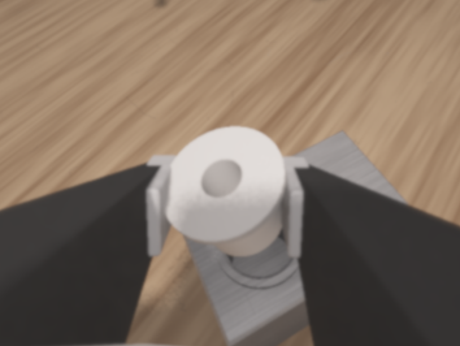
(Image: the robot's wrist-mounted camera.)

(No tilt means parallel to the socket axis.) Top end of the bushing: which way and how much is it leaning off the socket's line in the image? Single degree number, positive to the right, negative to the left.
-10°
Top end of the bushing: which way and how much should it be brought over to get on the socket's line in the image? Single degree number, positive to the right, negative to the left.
10°
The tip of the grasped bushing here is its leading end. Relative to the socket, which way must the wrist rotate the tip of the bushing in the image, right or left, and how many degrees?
Left, 10 degrees
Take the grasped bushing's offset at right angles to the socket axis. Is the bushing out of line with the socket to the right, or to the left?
left
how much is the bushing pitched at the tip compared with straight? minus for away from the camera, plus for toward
+4°
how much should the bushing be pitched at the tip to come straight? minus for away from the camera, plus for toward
-4°
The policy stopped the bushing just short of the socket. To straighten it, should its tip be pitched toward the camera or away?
Its tip should be pitched away from the camera.
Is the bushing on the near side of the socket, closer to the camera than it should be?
Yes
